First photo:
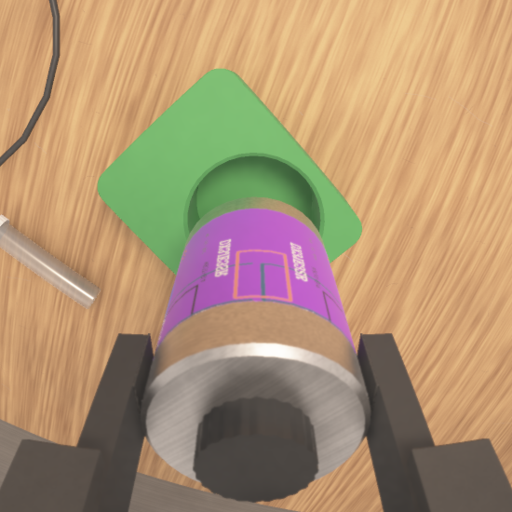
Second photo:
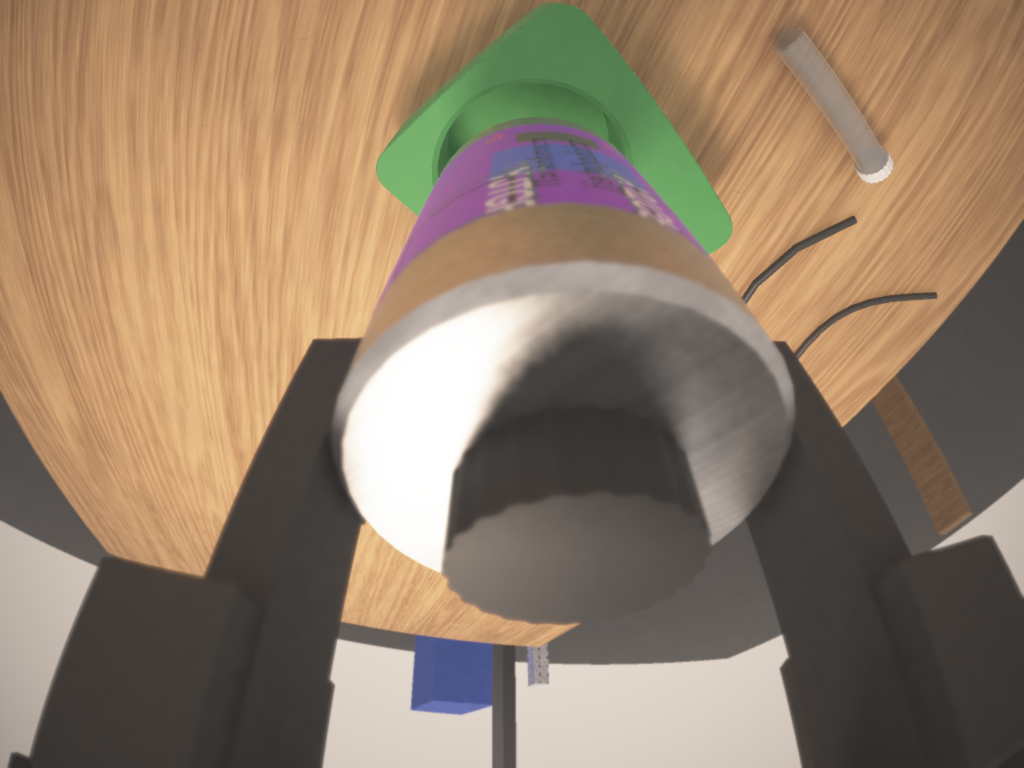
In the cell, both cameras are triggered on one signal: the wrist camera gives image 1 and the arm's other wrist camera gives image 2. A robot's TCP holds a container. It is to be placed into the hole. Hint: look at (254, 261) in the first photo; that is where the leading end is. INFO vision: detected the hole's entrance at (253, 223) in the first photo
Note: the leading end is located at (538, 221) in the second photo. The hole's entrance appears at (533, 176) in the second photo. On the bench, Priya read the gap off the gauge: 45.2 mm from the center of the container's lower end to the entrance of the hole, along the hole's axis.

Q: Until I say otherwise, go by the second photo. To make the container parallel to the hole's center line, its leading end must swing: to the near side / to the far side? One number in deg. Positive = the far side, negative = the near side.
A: -6
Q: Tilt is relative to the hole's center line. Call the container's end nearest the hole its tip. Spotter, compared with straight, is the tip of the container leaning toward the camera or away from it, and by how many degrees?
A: Away from the camera, 6°
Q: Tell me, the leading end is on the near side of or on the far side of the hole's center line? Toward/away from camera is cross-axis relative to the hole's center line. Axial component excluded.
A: near side
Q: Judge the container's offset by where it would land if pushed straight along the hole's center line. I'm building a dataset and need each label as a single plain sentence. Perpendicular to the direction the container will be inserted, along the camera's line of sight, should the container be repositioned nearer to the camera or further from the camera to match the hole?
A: It should be repositioned further from the camera.
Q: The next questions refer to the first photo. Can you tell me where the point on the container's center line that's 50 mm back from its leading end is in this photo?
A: (255, 331)
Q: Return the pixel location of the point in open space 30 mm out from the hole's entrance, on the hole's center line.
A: (253, 243)
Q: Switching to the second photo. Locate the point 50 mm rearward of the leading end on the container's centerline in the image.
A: (549, 306)
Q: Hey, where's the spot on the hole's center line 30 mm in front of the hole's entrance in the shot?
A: (537, 209)
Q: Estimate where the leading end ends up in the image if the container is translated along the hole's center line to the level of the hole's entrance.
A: (531, 168)
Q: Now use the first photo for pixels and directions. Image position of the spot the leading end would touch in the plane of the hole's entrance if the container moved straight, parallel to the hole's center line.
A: (255, 228)
